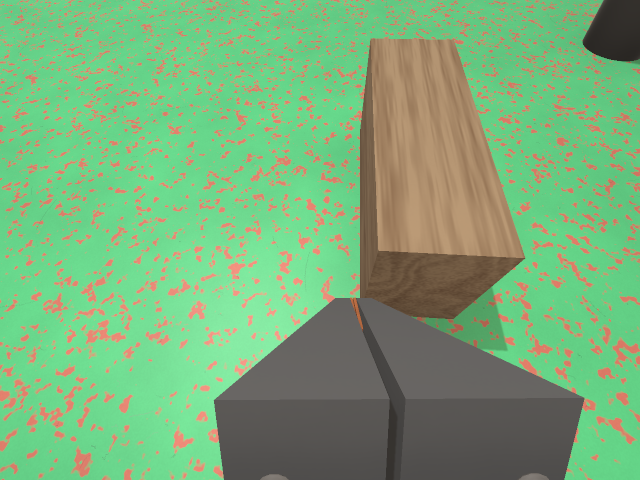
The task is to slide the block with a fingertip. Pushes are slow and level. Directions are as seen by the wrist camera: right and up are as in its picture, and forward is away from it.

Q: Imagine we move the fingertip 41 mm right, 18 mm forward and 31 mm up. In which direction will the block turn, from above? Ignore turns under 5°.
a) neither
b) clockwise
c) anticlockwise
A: c

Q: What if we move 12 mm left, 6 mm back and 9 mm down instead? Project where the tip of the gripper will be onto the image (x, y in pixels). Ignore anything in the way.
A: (318, 346)
